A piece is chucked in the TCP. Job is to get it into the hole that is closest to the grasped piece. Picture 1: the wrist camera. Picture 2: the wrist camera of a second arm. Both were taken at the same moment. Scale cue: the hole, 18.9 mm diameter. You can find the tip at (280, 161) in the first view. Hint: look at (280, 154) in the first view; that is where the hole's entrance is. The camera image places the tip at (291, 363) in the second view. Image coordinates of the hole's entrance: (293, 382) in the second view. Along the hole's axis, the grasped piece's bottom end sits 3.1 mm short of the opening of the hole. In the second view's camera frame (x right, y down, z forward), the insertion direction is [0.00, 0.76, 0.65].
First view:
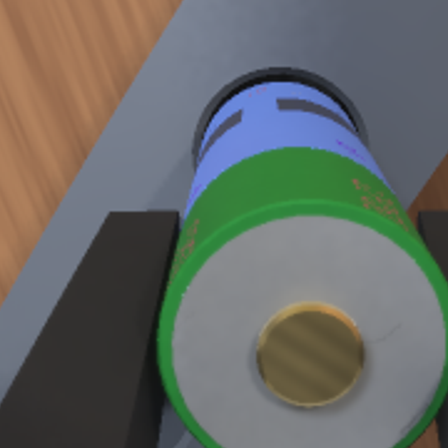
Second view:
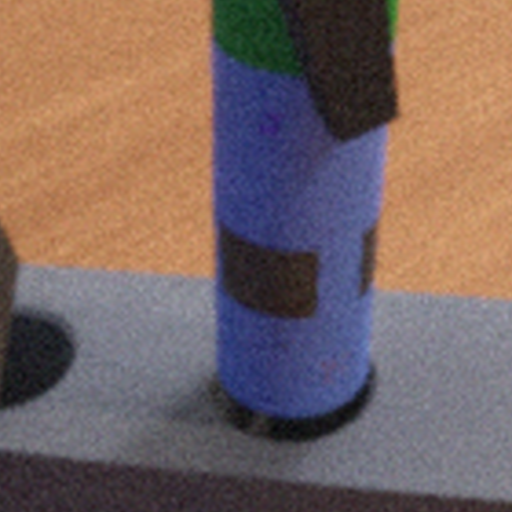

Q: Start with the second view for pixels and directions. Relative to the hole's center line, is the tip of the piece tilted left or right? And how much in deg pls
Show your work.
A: Tip at (291, 363)
30 mm back along its center line: (298, 159)
If it were straight, that would be at (274, 154)
The difference has a component of 23.9 px right
At about 9.44 px/mm, that's 23.9 / 9.44 = 2.5 mm
Its tail end leans asin(2.5 / 30) = 5° that way, so its tip points left
Answer: Left, 5°

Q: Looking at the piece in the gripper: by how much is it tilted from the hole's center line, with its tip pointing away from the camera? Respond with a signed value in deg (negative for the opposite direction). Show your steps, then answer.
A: Tip at (291, 363)
30 mm back along its center line: (298, 159)
If it were straight, that would be at (274, 154)
The difference has a component of 5.5 px towards the camera
At about 5.11 px/mm, that's 5.5 / 5.11 = 1.1 mm
Its tail end leans asin(1.1 / 30) = 2° that way, so its tip points away from the camera
Answer: 2
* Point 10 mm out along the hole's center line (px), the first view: (277, 176)
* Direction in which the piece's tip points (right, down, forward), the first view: [-0.04, -0.29, 0.96]
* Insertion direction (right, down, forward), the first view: [0.02, -0.35, 0.93]
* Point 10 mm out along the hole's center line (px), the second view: (287, 320)
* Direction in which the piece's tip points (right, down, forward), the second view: [-0.09, 0.74, 0.66]
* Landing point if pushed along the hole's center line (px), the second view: (293, 382)
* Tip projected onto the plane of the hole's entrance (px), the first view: (281, 154)
